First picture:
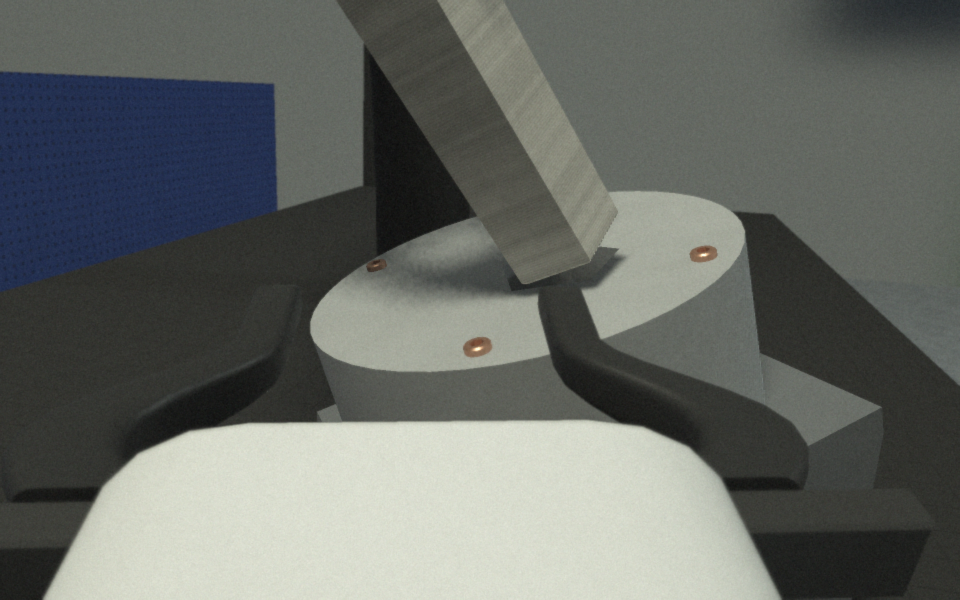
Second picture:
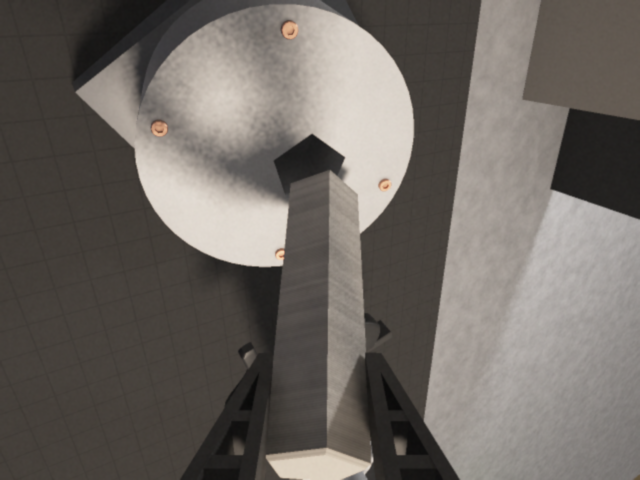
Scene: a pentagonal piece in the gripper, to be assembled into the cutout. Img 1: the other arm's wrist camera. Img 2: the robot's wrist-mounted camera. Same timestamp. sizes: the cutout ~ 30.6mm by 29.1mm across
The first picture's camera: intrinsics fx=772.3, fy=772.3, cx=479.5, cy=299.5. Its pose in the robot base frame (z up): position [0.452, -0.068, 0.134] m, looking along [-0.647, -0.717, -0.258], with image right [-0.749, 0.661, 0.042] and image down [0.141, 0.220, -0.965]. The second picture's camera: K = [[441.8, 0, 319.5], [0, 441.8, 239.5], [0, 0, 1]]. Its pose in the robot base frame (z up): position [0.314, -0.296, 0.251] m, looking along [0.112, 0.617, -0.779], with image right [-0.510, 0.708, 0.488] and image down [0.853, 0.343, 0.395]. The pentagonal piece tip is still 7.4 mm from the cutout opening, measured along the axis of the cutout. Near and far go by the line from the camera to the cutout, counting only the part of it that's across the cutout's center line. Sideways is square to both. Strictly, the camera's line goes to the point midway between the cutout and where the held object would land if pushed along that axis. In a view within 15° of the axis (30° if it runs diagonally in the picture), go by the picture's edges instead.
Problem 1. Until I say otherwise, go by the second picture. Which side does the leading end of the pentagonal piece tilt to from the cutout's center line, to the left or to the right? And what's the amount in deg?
Right, 19 degrees
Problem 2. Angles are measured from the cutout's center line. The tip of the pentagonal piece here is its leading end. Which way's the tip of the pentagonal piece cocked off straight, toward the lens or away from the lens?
Toward
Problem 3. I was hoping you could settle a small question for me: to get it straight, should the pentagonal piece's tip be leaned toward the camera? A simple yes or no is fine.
No
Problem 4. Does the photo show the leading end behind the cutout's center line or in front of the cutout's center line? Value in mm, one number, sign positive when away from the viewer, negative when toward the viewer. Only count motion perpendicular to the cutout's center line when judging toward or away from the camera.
9.2
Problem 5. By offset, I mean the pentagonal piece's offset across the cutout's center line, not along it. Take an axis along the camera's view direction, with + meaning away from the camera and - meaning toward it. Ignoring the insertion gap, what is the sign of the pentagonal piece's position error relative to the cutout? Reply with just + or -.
+
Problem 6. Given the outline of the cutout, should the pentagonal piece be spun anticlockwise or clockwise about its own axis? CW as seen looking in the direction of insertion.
Anticlockwise
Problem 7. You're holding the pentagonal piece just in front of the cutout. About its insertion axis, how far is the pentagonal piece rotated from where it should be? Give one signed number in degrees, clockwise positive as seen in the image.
+5°
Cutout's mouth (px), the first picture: (557, 265)
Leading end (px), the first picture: (564, 246)
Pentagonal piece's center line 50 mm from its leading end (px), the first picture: (452, 61)
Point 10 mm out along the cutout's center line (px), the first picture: (548, 227)
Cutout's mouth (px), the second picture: (309, 169)
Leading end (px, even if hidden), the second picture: (322, 194)
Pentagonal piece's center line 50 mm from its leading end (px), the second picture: (319, 294)
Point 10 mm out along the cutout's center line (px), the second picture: (315, 181)
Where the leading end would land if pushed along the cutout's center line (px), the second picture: (318, 186)
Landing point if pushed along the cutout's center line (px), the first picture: (570, 274)
